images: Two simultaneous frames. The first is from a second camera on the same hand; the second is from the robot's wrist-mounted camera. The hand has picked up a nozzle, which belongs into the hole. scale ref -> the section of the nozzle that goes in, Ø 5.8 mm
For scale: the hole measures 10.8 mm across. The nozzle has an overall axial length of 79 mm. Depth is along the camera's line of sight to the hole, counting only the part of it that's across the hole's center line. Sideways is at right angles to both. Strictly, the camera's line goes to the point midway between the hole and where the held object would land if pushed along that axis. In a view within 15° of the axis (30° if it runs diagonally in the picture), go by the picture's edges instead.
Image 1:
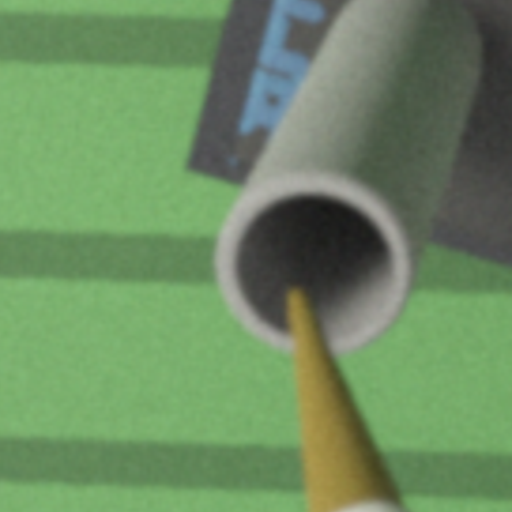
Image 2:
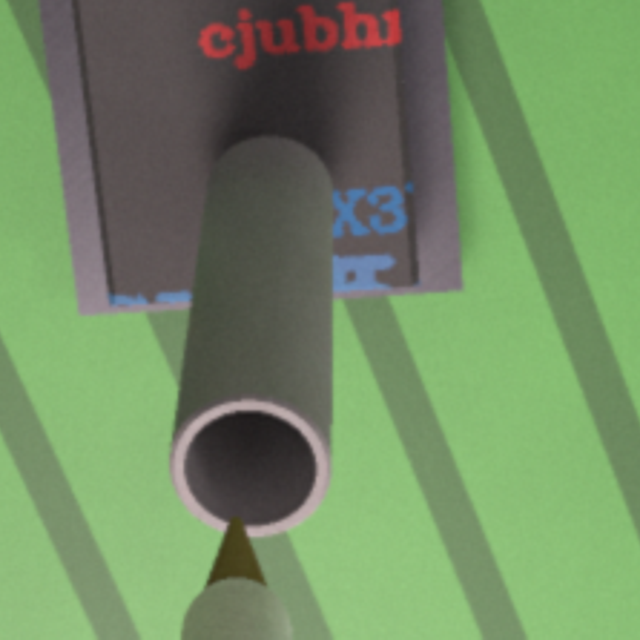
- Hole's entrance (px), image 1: (314,267)
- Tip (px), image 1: (297,297)
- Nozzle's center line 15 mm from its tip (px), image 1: (335,435)
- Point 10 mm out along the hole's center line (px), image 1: (288,328)
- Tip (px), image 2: (235,523)
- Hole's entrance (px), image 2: (250,468)
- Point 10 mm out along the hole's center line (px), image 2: (244,545)
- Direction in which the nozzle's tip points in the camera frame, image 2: [-0.01, 0.08, 1.00]
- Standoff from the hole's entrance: 7.0 mm
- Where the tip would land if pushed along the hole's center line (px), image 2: (240,470)
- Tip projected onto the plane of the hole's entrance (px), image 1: (315,256)
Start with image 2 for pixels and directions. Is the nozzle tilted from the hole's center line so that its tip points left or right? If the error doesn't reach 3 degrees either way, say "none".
none
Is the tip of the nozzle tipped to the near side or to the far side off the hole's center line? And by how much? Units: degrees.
Far side, 20 degrees
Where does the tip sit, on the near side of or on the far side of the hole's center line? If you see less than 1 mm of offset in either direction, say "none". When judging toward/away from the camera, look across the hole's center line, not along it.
none
